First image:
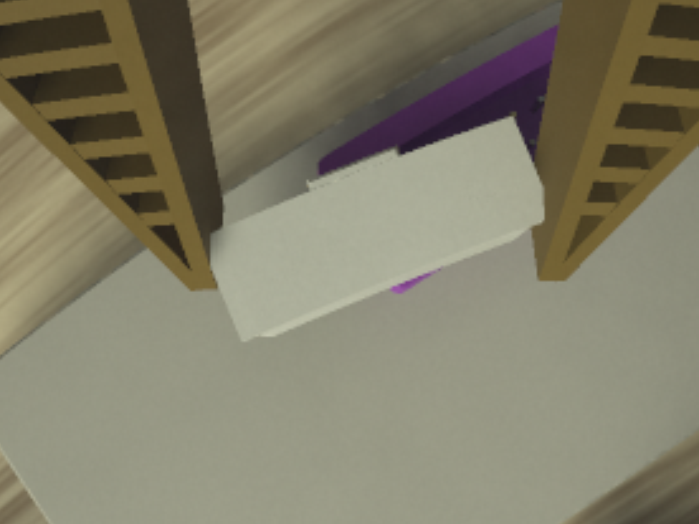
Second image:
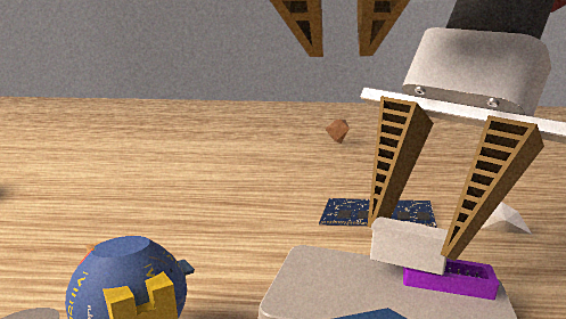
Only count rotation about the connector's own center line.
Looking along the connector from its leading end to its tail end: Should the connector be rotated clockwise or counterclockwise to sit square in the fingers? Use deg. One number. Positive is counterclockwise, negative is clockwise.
20.9

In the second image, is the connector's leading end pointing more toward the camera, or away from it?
Away

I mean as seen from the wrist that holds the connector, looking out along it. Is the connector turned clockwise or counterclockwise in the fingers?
Counterclockwise
